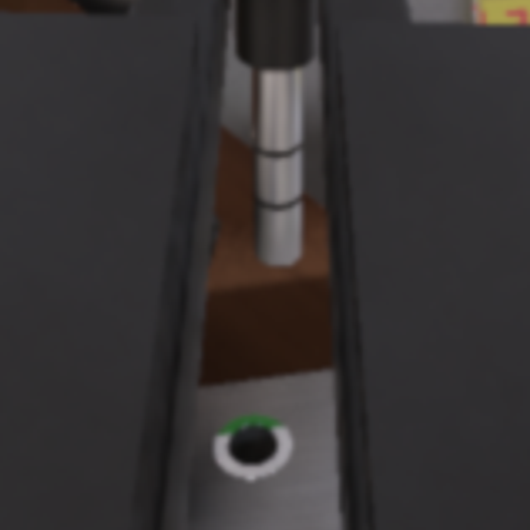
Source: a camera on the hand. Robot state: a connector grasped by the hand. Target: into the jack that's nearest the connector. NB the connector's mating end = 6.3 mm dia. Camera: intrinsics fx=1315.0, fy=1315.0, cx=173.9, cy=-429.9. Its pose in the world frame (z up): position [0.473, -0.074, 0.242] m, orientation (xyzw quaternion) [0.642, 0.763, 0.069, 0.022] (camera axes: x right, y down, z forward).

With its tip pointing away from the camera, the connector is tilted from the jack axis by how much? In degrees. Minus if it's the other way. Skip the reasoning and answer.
1
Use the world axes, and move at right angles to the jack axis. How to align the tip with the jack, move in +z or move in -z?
+z
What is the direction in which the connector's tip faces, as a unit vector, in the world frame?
[0.98, 0.20, -0.03]
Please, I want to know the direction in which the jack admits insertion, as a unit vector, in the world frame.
[0.96, 0.28, 0.00]
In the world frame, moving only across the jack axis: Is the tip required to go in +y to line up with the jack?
No
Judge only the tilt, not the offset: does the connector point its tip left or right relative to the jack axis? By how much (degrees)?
5° left
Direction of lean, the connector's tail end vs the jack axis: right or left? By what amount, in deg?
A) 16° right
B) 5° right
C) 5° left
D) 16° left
B
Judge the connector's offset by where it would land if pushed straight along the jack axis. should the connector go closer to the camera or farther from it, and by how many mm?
closer to the camera, 5.1 mm
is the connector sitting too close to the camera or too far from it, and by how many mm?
too far from the camera, 5.1 mm
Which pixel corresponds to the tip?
[277, 256]
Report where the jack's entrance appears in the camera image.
[252, 445]
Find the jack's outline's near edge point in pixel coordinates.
[254, 467]
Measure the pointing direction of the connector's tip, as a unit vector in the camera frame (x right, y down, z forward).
[0.02, 0.99, 0.16]
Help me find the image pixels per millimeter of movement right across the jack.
7.5
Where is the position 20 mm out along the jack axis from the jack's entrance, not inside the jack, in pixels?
[238, 310]
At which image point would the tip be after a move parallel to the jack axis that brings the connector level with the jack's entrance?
[293, 411]
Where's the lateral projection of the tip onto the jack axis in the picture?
[235, 286]
